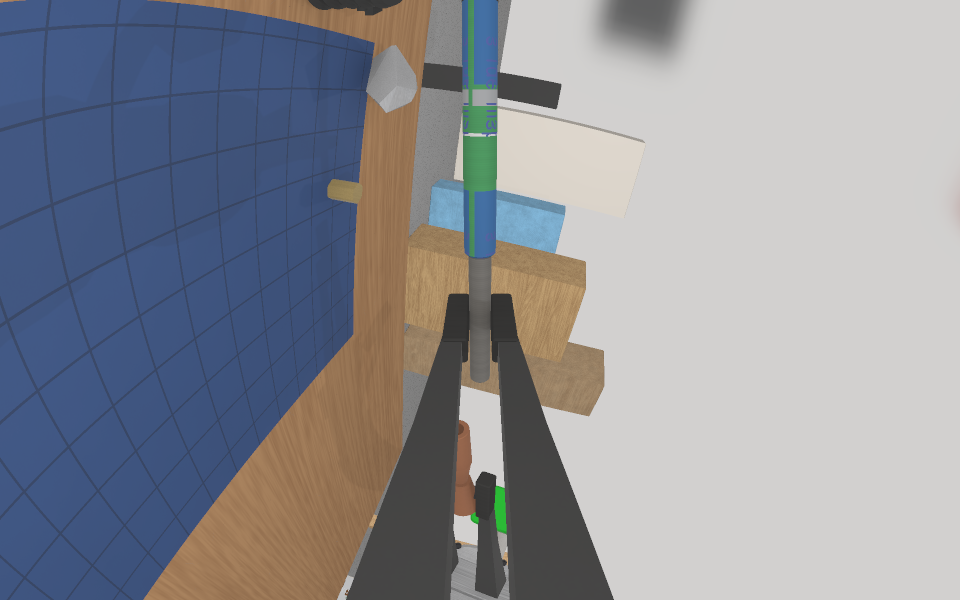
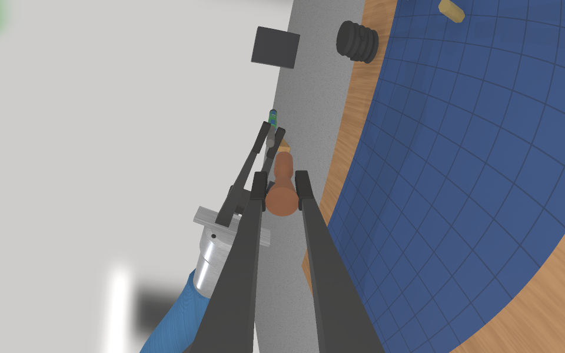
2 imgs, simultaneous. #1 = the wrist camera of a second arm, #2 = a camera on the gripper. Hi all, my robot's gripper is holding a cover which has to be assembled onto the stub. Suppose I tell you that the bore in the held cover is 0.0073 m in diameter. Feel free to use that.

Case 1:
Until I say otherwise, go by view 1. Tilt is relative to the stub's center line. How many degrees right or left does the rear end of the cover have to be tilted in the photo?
2° left.

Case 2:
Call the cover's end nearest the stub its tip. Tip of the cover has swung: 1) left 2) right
1

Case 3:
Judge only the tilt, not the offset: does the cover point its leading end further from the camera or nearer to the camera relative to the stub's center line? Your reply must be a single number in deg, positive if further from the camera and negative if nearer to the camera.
1

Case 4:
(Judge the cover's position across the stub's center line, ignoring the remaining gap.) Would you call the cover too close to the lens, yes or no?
No

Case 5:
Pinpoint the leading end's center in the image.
(454, 429)

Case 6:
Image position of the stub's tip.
(480, 377)

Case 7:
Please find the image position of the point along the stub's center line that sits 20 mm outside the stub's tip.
(480, 418)

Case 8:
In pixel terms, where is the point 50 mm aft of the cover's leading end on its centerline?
(463, 499)

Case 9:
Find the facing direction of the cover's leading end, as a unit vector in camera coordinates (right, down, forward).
[-0.04, -0.89, -0.46]

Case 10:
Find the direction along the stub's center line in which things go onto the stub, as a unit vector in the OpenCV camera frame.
[0.00, -0.88, -0.47]

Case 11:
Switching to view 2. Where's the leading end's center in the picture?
(284, 159)

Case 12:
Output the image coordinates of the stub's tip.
(270, 143)

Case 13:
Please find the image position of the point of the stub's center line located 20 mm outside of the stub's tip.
(269, 152)

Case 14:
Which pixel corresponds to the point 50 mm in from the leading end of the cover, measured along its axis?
(282, 199)

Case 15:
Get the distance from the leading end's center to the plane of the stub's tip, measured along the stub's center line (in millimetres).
29 mm

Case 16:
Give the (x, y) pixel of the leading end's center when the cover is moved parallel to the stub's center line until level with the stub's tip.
(283, 145)

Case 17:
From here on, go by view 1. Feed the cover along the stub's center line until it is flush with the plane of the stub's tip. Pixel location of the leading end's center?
(451, 372)
